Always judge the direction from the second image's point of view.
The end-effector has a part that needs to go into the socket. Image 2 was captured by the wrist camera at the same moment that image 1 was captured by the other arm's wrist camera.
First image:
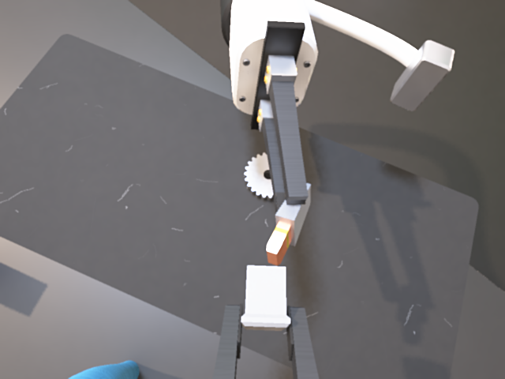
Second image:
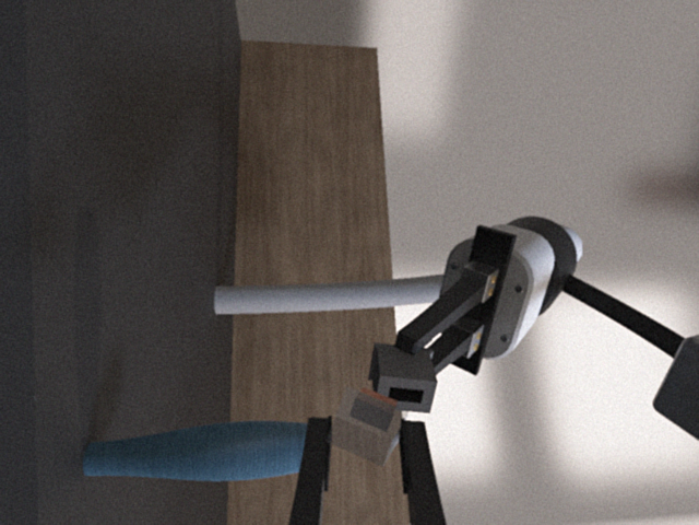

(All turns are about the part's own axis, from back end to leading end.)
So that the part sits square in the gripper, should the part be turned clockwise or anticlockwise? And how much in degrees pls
Anticlockwise, 18°
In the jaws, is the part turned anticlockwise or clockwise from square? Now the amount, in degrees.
Clockwise, 18°
